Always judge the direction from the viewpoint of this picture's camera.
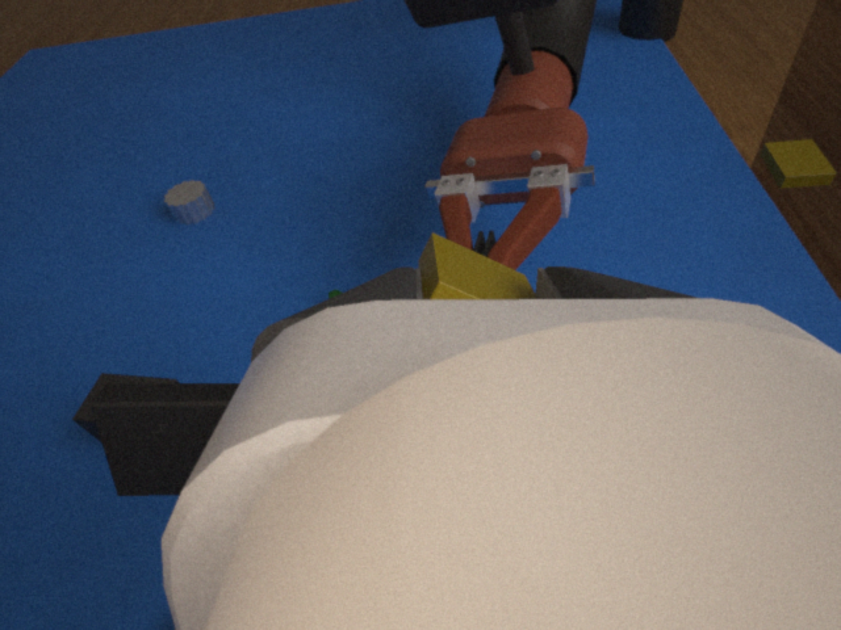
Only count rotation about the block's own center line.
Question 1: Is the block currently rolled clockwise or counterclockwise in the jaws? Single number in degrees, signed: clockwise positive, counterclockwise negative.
25
